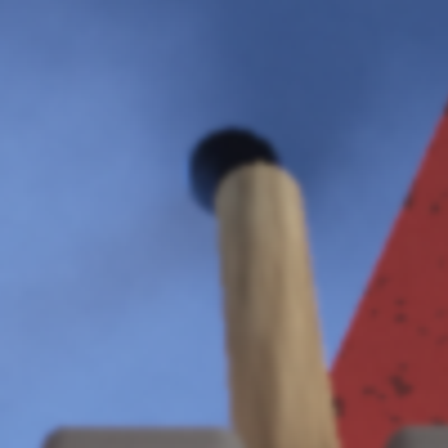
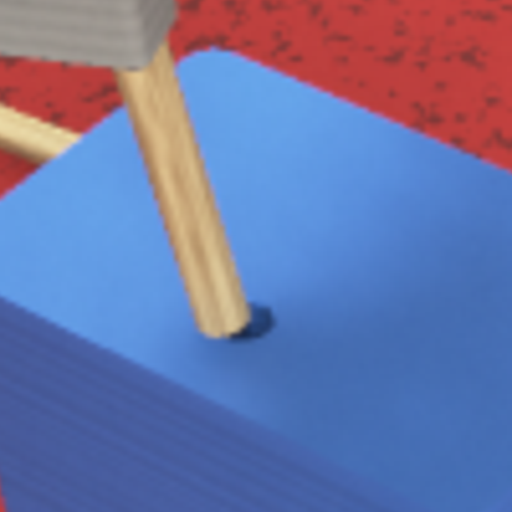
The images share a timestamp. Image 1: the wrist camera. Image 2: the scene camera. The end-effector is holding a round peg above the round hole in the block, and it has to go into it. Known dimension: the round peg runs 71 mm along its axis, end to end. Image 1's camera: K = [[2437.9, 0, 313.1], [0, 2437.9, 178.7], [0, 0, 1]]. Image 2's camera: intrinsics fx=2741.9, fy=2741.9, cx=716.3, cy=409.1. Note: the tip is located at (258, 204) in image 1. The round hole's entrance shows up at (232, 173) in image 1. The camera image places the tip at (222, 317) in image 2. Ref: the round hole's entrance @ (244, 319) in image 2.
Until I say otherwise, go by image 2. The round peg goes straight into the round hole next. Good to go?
No. Swing the round peg's rear end 5.8 degrees right, pivoting on its tip. Shift the round peg 2.2 mm right and 0.9 mm farther from the camera. Then push it straight in.
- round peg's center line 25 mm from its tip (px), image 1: (277, 382)
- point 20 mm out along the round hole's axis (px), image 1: (222, 280)
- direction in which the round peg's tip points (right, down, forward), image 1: [-0.06, -0.39, 0.92]
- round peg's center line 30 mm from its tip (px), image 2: (153, 96)
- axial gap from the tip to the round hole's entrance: 1.6 mm
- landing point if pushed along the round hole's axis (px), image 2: (224, 328)
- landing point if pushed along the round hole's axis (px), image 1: (259, 196)
